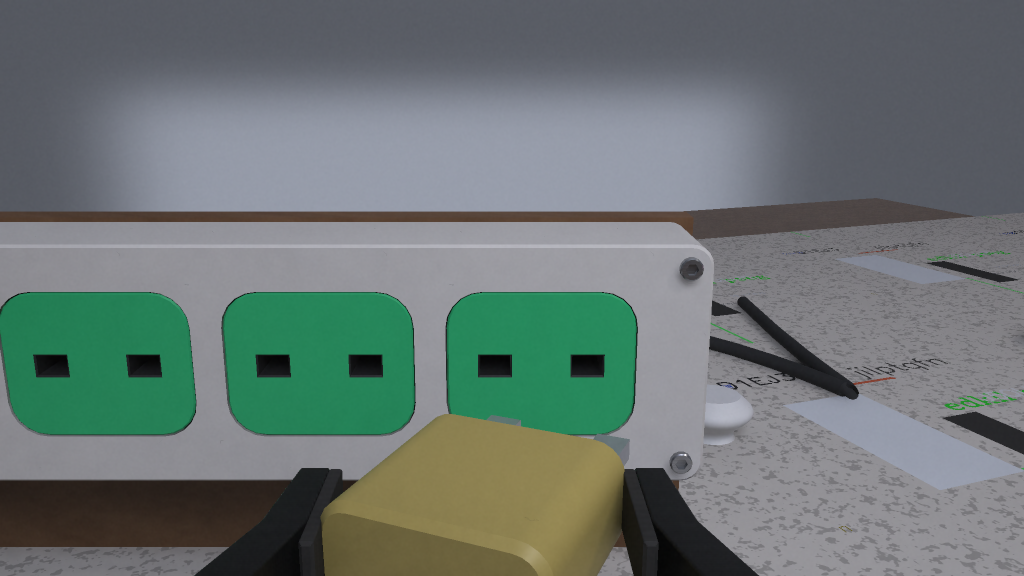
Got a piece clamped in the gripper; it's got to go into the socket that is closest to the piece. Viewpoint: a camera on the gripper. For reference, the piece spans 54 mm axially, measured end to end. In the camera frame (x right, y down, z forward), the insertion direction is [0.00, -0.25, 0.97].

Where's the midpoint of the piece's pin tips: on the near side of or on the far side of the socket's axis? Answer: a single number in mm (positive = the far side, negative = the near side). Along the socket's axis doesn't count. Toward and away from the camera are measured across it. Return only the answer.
+0.4
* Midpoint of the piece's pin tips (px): (559, 435)
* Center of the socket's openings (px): (541, 365)

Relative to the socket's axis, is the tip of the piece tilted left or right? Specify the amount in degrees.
Right, 24°

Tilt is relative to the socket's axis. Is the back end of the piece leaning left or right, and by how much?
Left, 24°
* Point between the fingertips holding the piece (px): (482, 495)

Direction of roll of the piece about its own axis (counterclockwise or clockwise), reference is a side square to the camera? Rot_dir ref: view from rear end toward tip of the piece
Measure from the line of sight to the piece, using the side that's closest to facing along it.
Counterclockwise
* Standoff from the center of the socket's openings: 40.0 mm

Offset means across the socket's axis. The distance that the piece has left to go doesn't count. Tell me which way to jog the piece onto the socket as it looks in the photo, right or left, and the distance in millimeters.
Left, 1.8 millimeters
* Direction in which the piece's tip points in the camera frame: [0.40, -0.25, 0.88]
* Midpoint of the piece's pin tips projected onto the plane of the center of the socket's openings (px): (548, 366)
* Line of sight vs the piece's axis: 32°
